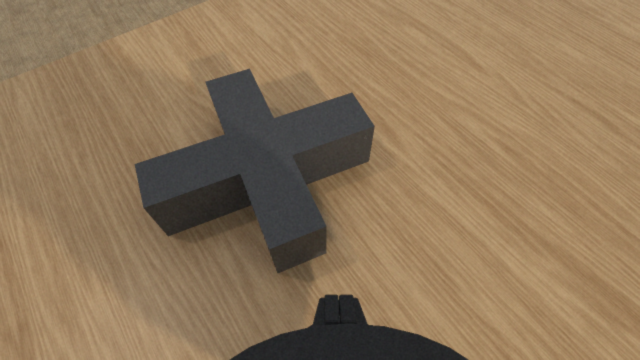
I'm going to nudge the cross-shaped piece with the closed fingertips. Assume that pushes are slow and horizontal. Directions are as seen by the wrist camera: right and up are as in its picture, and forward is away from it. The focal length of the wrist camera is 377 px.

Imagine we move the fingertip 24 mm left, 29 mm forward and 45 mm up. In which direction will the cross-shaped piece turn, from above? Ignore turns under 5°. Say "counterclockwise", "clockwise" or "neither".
neither

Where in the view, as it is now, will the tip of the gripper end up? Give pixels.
(281, 197)

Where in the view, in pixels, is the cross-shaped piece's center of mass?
(262, 162)

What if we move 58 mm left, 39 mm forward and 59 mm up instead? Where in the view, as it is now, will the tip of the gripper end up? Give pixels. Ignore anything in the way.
(214, 167)

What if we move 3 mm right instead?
(345, 319)

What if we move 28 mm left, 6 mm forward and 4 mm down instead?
(266, 323)
